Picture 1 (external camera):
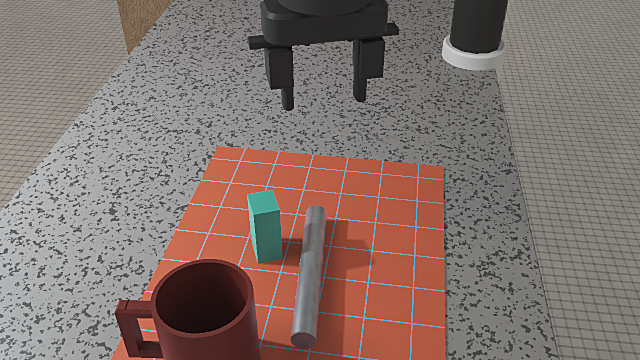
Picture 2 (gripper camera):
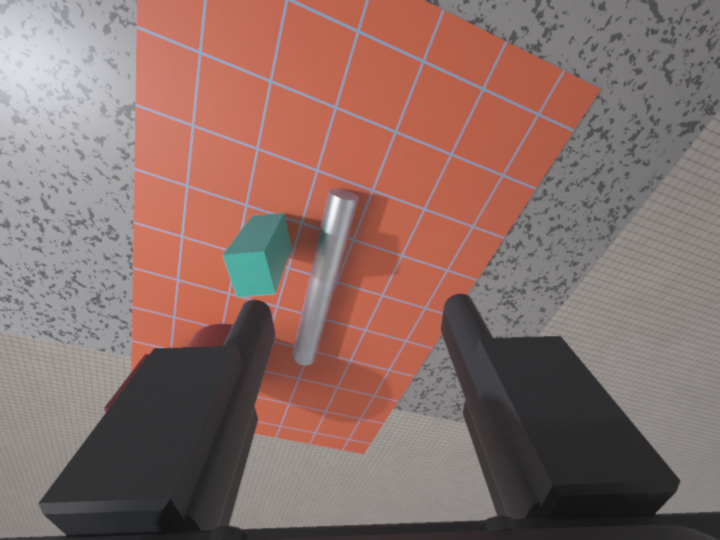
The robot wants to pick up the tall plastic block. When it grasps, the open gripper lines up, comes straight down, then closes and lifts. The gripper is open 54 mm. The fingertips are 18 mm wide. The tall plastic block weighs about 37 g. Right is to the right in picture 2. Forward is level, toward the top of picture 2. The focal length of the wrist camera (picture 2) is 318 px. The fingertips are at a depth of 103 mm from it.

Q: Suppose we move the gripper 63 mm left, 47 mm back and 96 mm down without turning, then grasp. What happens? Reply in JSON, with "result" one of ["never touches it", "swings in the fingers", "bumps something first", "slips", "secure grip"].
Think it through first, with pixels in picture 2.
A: Open fingertips: [217, 282] and [300, 279]
Their height above the table: 41 mm
Way in: clear.
The fingers overlap it by 20 mm from their tips.
Width at the pads: 22 mm
Once gripped, the pads press on it head-on.
Weight: about 37 g
Center of mass: [262, 251], 13 mm horizontally from the middle of where it's gripped
The pads can hold that.
Answer: {"result": "secure grip"}
